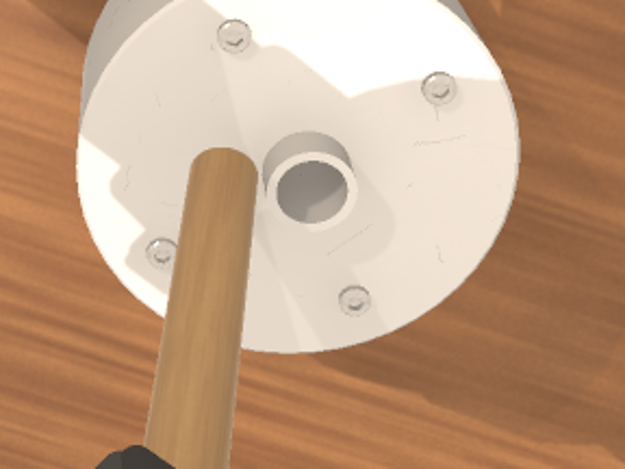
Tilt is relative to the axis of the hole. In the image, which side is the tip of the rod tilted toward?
Right

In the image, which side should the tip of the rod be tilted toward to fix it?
Left

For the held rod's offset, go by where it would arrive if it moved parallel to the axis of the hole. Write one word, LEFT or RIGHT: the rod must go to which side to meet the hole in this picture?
RIGHT

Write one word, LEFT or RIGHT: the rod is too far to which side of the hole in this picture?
LEFT

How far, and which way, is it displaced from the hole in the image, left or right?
11 mm left

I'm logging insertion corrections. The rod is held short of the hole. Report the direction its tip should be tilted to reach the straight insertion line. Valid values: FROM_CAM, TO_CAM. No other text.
FROM_CAM

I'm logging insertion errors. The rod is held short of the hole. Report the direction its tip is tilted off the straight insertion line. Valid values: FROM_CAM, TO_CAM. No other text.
TO_CAM

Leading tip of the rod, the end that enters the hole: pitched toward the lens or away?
Toward the lens

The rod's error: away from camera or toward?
Toward the camera.
